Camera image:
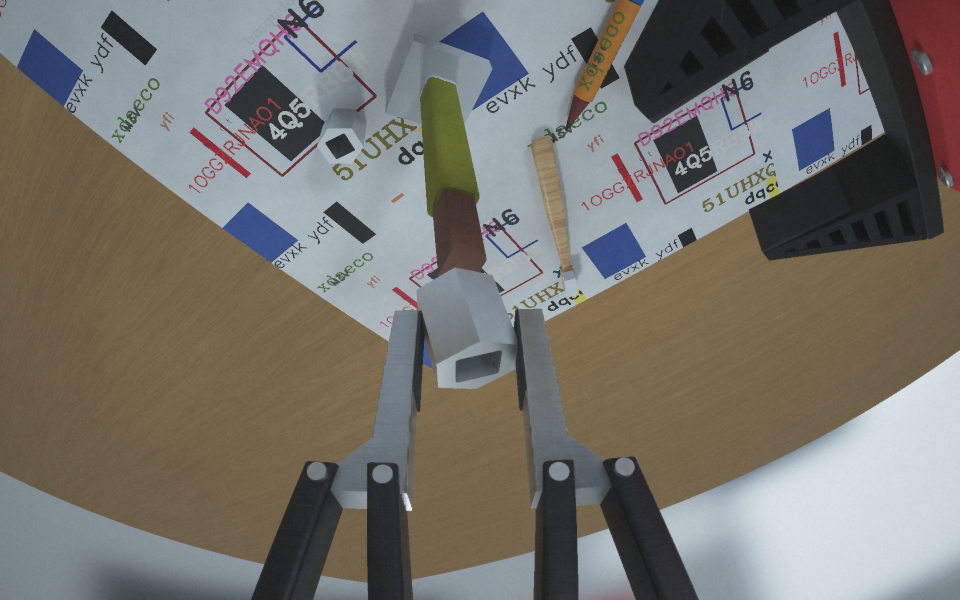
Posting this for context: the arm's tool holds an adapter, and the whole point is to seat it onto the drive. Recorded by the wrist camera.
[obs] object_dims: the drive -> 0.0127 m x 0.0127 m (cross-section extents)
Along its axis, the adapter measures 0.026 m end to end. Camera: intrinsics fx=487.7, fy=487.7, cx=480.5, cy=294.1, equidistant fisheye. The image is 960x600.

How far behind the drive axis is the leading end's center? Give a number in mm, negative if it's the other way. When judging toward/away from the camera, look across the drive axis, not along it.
-2

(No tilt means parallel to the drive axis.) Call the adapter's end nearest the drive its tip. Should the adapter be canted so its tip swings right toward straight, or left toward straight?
Right

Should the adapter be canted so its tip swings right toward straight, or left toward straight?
Right

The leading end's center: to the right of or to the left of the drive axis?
Left

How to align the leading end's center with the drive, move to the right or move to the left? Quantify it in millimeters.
4 mm right

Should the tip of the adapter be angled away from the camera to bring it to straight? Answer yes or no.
yes

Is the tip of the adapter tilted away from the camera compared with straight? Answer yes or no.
no

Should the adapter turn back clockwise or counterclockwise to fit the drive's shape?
clockwise

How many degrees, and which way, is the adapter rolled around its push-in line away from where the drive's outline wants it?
23° counterclockwise.
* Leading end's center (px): (454, 295)
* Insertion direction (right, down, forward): [-0.13, -0.74, 0.66]
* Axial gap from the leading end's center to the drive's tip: 13 mm
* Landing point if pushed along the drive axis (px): (450, 265)
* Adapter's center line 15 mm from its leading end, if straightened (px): (459, 334)
